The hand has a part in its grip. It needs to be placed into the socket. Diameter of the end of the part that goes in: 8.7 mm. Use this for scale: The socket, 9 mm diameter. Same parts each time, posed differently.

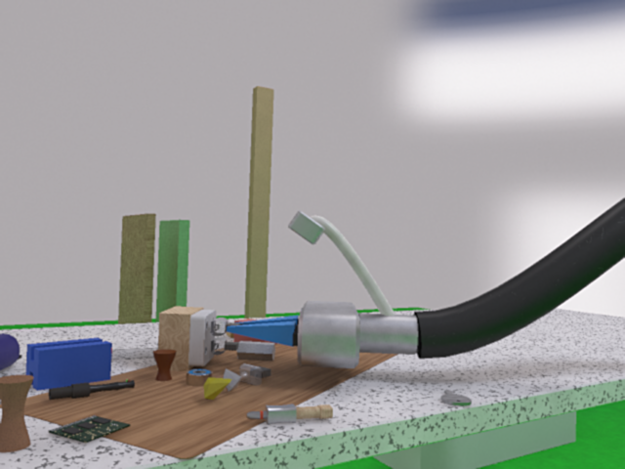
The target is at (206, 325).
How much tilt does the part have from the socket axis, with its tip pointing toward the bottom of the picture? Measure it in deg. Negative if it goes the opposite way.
0

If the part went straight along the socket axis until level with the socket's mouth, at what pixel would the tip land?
(206, 326)

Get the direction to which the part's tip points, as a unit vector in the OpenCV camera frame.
[-1.00, -0.03, 0.03]

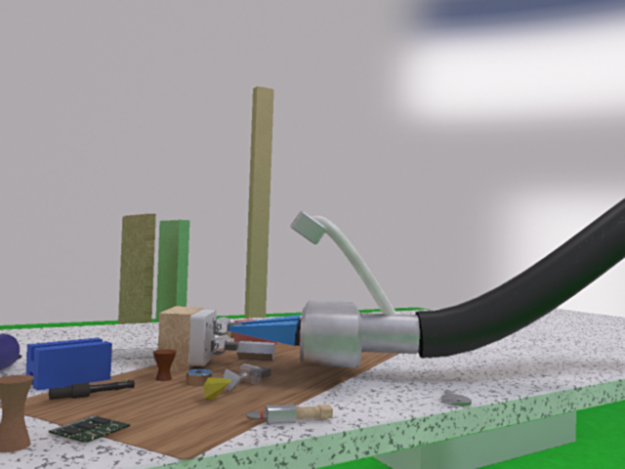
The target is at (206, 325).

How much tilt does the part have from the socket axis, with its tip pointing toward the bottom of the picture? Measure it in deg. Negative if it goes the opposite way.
0

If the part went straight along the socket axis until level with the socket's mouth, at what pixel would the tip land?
(206, 325)

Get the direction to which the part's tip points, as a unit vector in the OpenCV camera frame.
[-1.00, -0.03, 0.03]

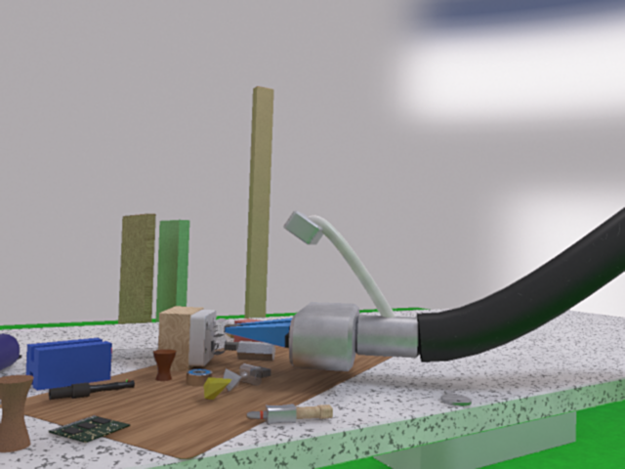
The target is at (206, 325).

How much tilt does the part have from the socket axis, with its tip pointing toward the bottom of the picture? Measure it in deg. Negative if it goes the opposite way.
0

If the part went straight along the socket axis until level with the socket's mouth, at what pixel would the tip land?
(206, 327)

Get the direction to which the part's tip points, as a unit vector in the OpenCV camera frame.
[-0.99, -0.02, 0.13]

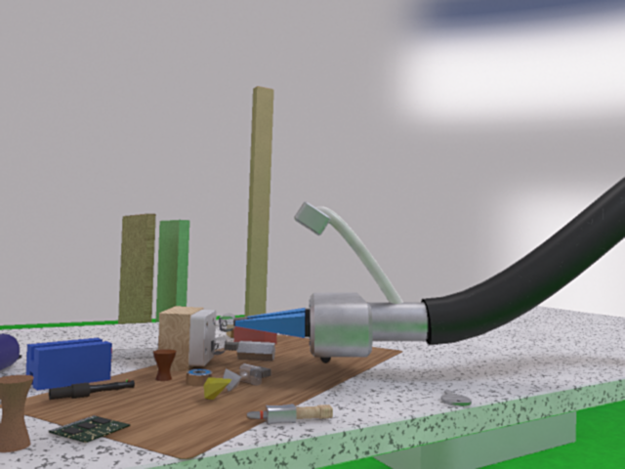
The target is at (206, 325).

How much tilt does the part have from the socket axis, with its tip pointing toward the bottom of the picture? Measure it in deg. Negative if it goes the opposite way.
7

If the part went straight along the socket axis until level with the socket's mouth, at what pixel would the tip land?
(205, 323)

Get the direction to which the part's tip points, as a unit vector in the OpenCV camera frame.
[-1.00, 0.07, -0.02]

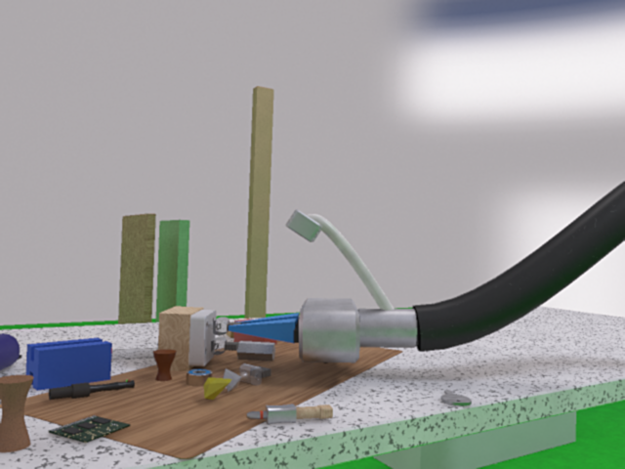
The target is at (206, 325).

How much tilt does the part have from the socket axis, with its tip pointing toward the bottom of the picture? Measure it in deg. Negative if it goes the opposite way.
0

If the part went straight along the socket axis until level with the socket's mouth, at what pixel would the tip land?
(207, 325)

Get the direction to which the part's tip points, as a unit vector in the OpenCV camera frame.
[-1.00, -0.03, 0.03]

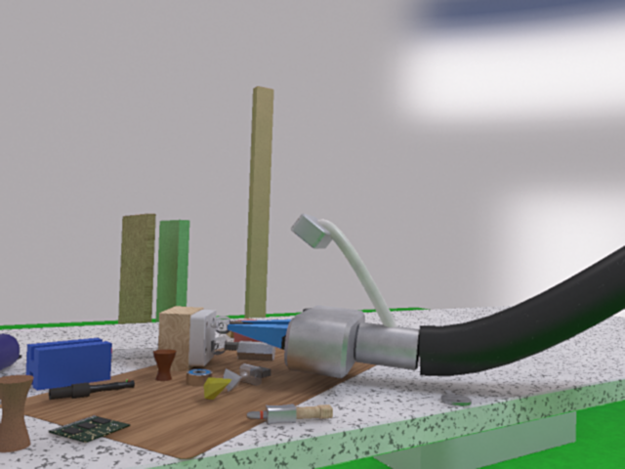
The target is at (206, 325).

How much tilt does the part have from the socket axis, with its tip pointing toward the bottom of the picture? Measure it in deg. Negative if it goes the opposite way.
2

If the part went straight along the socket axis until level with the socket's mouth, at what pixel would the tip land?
(206, 324)

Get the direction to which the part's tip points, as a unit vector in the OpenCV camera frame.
[-0.98, -0.05, -0.22]

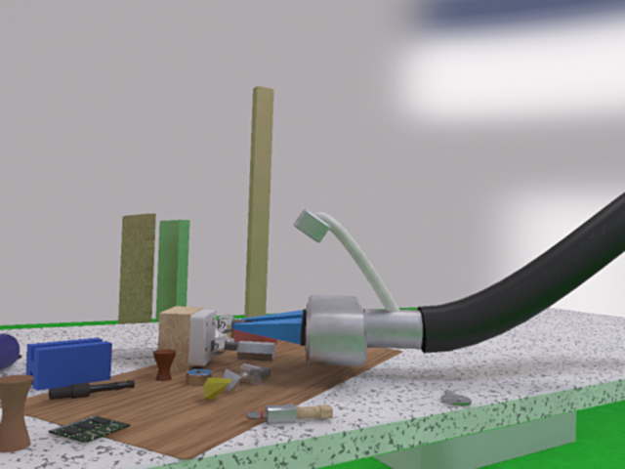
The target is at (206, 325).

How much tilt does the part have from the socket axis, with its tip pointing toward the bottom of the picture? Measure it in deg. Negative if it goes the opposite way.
1

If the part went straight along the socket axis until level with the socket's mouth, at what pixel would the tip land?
(207, 323)

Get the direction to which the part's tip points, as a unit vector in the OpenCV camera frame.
[-1.00, -0.03, 0.00]

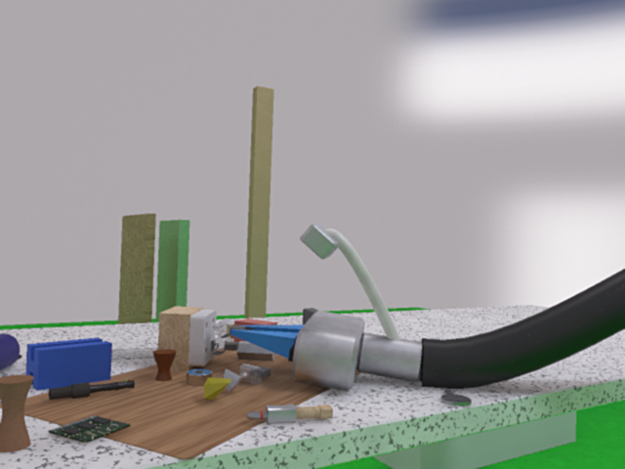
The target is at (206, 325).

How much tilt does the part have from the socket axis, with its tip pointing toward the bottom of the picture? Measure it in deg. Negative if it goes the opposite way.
-7

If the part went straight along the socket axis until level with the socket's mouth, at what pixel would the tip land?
(207, 325)

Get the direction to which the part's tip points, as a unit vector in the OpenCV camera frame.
[-0.98, -0.14, 0.14]
